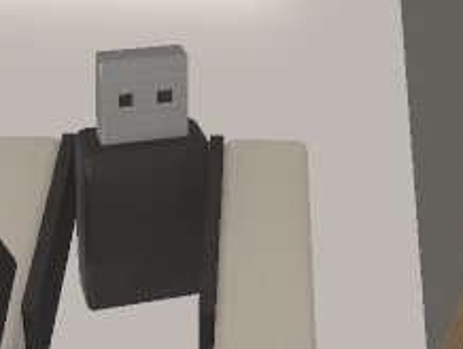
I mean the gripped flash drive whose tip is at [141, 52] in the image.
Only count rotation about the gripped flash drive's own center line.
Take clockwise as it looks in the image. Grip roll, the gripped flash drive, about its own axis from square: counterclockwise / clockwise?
Counterclockwise
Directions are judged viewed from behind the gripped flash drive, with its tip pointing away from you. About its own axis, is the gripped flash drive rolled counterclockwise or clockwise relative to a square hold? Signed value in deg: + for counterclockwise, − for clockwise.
-18
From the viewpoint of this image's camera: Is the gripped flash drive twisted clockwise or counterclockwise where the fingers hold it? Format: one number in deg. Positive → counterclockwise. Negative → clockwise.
+18
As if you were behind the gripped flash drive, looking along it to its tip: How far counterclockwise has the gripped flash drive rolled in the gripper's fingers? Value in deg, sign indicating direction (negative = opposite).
-18
